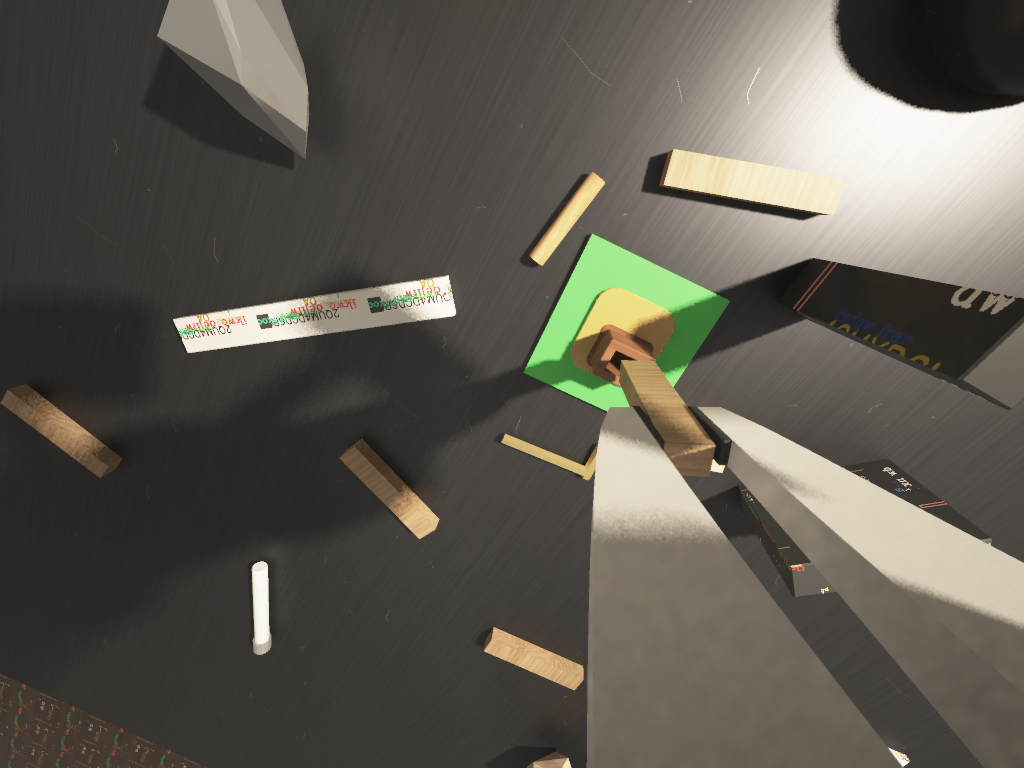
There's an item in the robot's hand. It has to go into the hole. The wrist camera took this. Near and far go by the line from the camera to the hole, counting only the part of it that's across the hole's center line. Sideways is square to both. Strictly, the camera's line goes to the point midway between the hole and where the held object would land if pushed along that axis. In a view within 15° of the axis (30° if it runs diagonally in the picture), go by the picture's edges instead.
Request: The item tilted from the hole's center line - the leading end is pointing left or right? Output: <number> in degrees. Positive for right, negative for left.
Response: -2
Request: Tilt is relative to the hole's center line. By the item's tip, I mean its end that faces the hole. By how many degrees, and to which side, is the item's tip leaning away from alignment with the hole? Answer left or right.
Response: 2 degrees, left
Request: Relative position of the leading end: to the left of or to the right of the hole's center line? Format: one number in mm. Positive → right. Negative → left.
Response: 3.8
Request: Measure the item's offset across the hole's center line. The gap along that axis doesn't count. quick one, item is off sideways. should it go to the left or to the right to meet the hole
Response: to the left
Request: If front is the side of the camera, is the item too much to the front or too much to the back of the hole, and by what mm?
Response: Too much to the front, 2.0 mm.
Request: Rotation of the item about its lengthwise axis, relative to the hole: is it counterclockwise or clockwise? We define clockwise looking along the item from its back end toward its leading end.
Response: counterclockwise
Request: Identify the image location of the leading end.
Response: (636, 371)
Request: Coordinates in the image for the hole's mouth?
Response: (624, 367)
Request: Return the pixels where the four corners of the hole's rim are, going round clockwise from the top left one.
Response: (615, 350), (644, 364), (632, 383), (604, 370)
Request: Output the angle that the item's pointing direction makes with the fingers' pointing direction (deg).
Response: 5°
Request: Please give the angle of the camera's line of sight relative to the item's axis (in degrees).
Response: 23°
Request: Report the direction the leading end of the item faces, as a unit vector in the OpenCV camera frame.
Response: [0.08, -0.36, 0.93]
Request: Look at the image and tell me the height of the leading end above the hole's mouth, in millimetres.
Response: 14.2 mm
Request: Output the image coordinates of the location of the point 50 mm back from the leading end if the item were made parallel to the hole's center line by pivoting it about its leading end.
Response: (663, 432)
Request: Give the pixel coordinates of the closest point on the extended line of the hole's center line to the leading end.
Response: (628, 379)
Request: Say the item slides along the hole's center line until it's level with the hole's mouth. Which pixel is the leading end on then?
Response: (631, 359)
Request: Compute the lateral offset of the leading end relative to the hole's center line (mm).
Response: 4.3 mm
